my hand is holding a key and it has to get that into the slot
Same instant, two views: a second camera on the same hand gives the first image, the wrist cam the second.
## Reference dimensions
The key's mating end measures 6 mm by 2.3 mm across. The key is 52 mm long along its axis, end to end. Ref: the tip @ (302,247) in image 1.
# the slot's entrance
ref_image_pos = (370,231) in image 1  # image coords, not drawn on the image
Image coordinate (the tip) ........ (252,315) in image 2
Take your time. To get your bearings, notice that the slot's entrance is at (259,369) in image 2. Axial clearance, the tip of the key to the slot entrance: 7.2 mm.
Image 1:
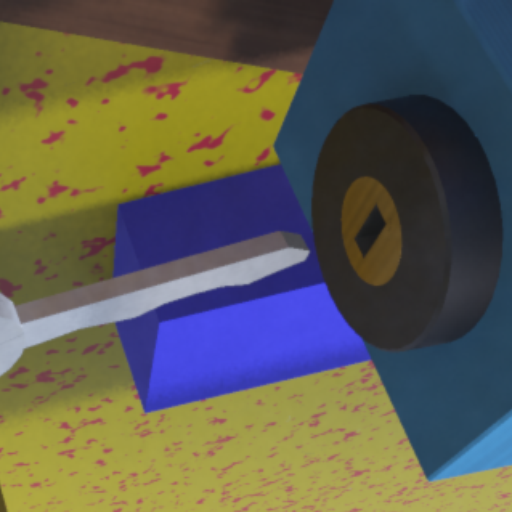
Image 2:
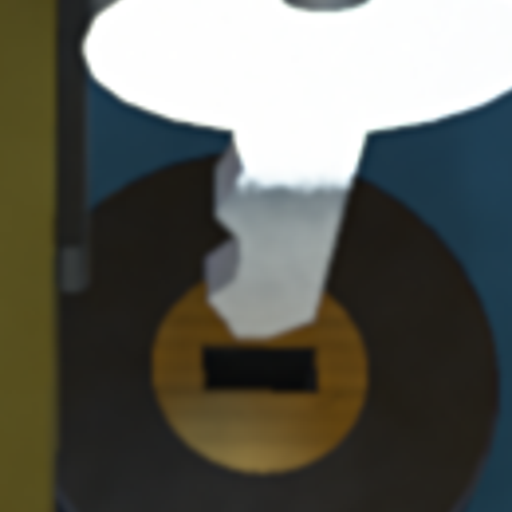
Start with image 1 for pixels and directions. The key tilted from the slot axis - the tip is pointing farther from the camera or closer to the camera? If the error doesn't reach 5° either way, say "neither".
neither
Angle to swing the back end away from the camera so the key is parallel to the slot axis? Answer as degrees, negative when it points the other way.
0.8
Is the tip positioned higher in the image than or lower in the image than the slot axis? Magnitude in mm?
0 mm
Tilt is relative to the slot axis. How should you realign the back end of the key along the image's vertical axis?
Tilt it up
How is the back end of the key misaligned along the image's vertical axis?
Tilted down
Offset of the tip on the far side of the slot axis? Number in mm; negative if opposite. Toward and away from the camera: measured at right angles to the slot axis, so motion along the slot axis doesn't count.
1
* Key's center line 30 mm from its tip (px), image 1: (44,321)
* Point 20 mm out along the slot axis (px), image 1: (193,265)
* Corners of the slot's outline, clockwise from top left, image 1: (376,203), (387,224), (364,258), (354,238)
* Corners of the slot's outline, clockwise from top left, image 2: (201,345), (317,346), (318,393), (202,392)
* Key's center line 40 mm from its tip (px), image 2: (310,33)
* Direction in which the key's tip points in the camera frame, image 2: [-0.05, 0.40, 0.91]
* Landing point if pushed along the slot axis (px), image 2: (240,364)
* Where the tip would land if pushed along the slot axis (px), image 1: (365,235)
